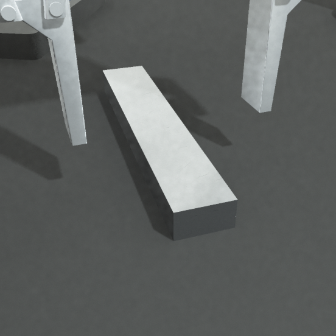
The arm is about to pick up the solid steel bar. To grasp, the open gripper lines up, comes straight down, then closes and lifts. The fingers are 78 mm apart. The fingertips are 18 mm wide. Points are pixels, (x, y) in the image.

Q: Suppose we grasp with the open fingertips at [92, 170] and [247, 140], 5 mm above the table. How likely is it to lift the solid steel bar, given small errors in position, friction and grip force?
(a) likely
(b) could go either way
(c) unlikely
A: a
